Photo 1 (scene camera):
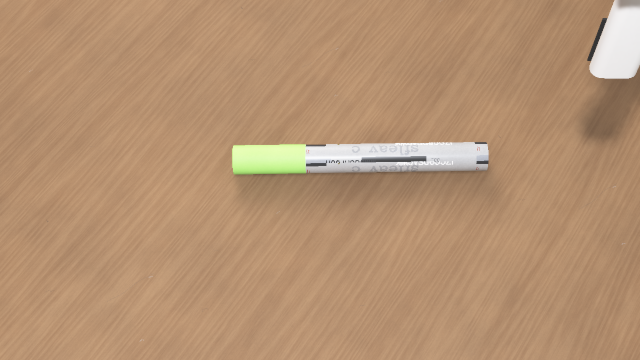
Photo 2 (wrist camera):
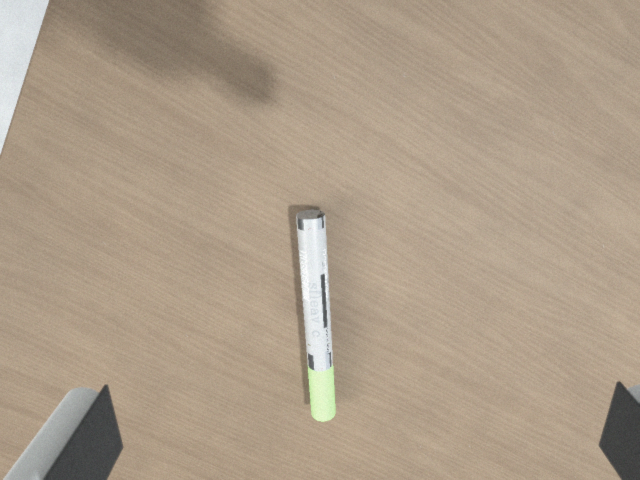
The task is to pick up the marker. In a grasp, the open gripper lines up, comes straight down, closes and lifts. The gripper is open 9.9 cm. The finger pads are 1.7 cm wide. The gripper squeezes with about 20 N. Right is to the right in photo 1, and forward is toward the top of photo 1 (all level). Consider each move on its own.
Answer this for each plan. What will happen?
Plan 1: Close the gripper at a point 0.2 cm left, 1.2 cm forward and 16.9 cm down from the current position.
The fingers miss it, and close on air.
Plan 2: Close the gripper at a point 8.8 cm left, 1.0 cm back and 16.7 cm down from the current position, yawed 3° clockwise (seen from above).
It's held firmly, and lifts cleanly.
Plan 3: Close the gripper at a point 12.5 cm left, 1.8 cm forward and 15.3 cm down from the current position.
The fingers miss it, and close on air.
